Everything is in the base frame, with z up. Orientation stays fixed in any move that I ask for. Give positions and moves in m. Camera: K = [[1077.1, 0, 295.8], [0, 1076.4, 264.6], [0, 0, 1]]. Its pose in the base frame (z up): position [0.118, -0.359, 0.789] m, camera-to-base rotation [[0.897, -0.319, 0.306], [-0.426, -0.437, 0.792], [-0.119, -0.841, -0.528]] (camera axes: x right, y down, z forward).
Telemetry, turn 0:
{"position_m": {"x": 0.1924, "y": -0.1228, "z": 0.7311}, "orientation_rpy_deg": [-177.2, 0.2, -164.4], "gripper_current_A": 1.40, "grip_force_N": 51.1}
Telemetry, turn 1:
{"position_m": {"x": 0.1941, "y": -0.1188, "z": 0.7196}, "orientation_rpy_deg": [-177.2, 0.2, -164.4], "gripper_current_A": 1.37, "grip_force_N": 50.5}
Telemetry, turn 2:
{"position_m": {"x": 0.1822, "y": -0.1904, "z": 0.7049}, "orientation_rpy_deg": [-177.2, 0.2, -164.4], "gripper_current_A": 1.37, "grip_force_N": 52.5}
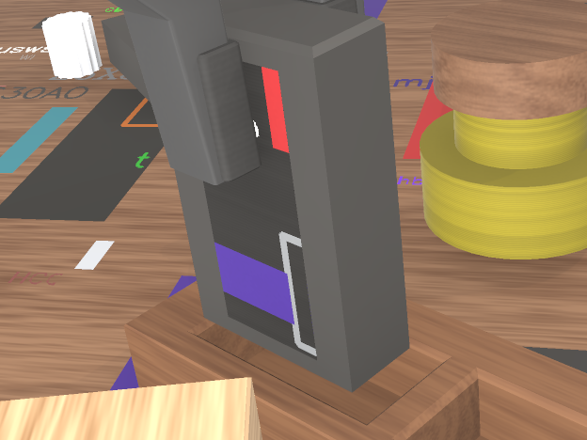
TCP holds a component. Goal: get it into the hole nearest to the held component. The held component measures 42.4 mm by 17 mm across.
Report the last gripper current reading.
1.37 A

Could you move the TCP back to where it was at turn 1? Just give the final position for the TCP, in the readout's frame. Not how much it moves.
{"x": 0.1941, "y": -0.1188, "z": 0.7196}

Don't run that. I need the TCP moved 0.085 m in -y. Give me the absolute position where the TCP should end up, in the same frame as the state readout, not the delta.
{"x": 0.1822, "y": -0.2754, "z": 0.7049}
